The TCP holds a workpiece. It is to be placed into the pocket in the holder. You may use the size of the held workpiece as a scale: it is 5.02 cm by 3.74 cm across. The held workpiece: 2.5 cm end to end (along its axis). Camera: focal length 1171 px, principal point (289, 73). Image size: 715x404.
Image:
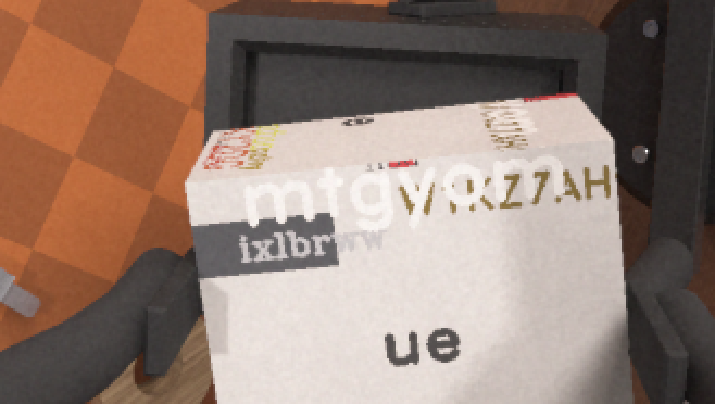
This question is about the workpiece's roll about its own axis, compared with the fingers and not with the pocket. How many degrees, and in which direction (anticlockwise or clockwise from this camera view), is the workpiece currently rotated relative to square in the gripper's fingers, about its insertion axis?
9.3°, anticlockwise

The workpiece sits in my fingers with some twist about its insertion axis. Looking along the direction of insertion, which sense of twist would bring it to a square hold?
Clockwise

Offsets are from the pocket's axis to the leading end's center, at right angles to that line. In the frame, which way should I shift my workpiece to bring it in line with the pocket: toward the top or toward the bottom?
top

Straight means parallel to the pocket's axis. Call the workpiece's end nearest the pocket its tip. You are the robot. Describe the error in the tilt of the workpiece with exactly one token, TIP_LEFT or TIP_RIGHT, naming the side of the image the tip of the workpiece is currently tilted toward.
TIP_LEFT

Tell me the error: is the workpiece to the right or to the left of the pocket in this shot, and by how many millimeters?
To the right, 3 millimeters

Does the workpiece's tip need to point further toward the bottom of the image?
Yes

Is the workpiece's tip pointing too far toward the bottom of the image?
No

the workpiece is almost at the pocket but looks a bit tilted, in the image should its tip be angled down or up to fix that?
its tip should be angled down.

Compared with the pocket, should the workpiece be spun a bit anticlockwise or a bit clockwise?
clockwise

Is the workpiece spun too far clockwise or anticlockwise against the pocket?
anticlockwise

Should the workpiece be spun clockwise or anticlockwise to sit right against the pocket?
clockwise
